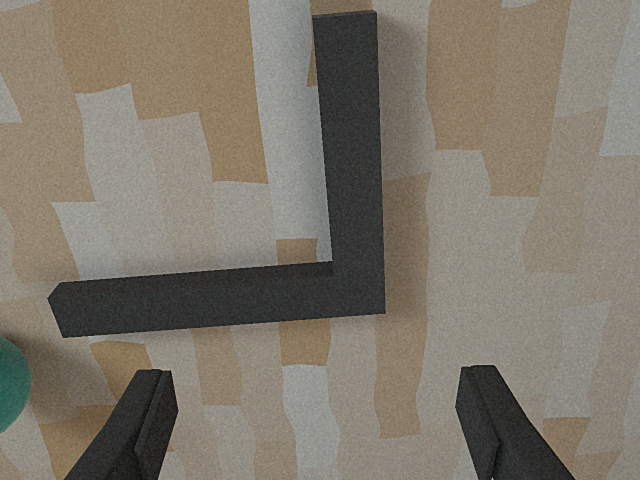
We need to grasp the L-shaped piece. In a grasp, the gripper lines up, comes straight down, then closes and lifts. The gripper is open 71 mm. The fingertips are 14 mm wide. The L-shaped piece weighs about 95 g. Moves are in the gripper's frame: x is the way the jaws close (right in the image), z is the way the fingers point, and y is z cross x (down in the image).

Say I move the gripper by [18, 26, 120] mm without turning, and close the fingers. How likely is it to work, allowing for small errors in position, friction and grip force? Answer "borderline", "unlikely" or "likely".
borderline

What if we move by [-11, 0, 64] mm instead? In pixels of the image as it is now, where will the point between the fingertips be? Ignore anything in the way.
[283, 261]

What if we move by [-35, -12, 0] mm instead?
[171, 353]

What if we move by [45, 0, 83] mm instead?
[428, 234]

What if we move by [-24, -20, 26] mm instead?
[227, 268]
